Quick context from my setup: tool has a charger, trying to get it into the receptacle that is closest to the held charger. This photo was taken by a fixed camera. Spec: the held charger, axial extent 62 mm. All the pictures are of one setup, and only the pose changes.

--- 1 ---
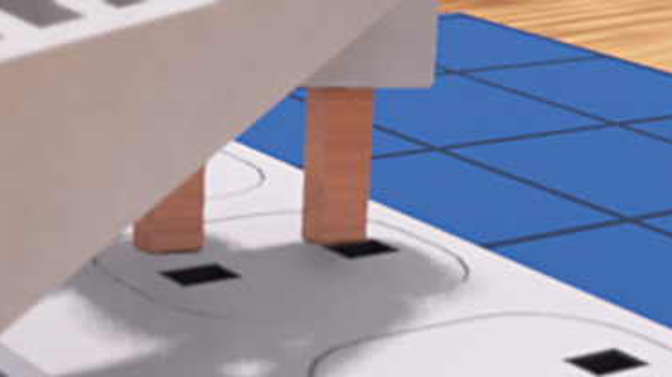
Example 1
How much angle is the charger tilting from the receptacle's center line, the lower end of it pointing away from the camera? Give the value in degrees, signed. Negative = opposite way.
-10
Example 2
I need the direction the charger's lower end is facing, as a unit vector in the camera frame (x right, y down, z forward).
[-0.05, 0.96, 0.26]
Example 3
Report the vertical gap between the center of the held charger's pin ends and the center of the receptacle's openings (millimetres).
2

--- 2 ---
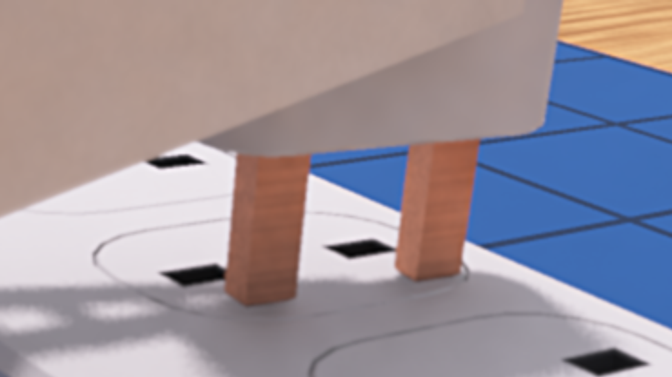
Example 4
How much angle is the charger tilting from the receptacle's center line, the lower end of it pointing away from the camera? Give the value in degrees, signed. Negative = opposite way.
1
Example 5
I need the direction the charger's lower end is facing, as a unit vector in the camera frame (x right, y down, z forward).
[-0.12, 0.89, 0.44]
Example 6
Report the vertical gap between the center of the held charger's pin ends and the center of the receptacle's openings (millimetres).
0

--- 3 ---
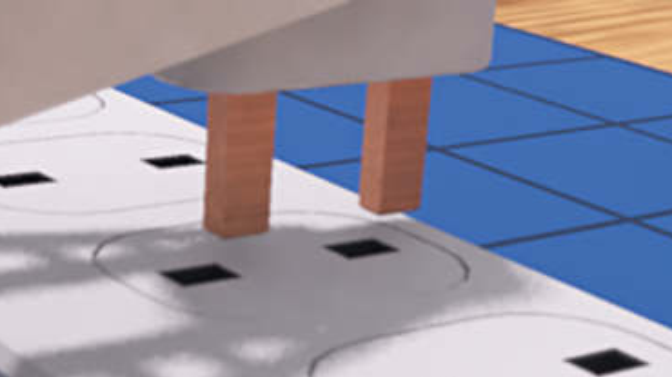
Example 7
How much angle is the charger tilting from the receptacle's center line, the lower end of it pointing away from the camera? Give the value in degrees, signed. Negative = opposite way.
0
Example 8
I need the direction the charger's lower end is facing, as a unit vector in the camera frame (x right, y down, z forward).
[-0.08, 0.90, 0.42]
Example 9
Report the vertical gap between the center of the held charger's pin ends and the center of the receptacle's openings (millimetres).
2

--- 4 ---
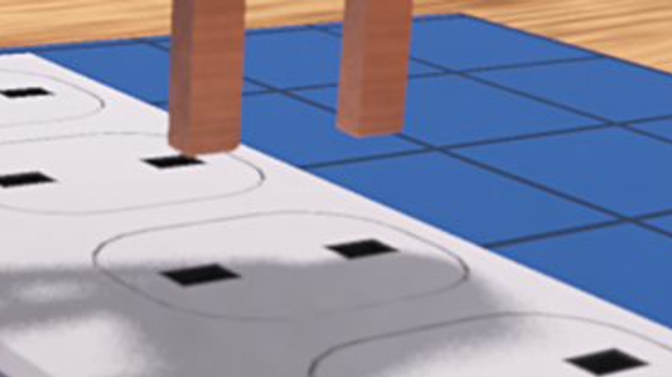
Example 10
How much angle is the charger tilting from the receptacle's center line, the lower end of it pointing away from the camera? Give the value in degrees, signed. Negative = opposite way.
0
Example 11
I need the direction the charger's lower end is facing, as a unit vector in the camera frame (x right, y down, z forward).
[-0.08, 0.90, 0.42]
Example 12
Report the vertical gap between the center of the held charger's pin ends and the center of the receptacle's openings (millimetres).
14

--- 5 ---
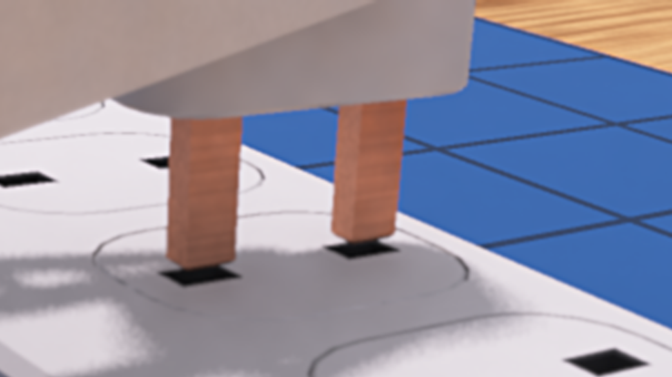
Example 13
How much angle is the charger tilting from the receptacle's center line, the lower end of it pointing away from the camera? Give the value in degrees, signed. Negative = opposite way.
0
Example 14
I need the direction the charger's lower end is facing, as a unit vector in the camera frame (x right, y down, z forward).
[-0.08, 0.90, 0.42]
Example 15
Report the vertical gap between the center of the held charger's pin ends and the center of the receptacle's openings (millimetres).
1

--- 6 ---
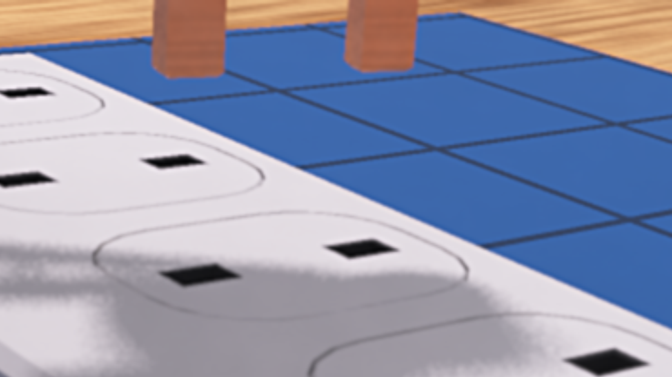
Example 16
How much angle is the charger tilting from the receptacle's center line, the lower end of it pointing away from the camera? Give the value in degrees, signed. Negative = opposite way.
0
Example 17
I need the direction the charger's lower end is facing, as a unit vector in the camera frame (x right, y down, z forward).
[-0.08, 0.90, 0.42]
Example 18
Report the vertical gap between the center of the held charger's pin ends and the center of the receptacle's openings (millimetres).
21

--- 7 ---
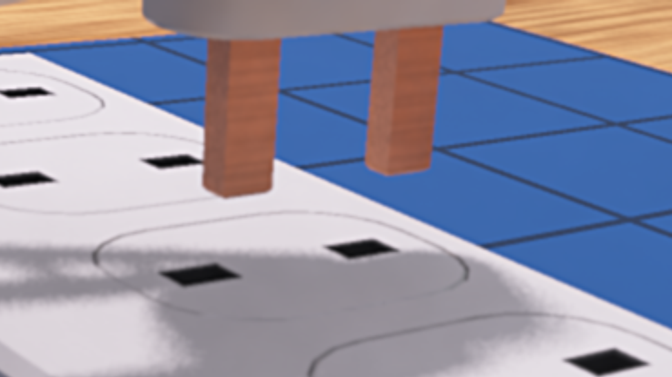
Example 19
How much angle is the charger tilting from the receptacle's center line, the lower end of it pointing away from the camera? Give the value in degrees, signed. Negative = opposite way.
0
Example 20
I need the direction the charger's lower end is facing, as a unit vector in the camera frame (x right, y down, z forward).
[-0.08, 0.90, 0.42]
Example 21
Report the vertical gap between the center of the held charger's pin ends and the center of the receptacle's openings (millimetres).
9

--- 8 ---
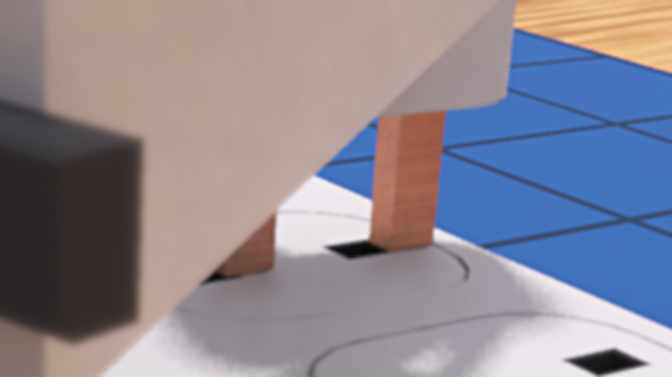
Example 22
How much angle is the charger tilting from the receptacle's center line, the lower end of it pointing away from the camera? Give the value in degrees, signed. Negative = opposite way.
0
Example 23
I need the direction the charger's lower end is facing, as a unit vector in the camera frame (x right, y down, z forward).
[-0.08, 0.90, 0.42]
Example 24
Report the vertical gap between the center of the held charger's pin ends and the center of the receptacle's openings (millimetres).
0
